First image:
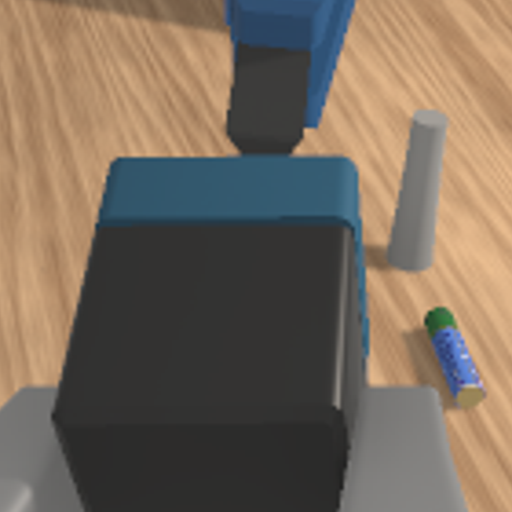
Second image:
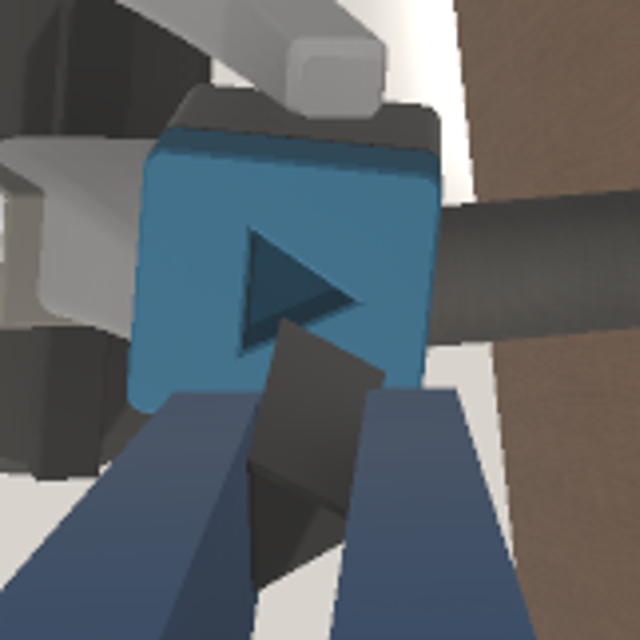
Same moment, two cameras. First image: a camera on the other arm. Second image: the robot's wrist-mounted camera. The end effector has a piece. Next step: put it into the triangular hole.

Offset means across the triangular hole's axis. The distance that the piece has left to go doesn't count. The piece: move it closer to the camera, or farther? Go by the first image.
Closer
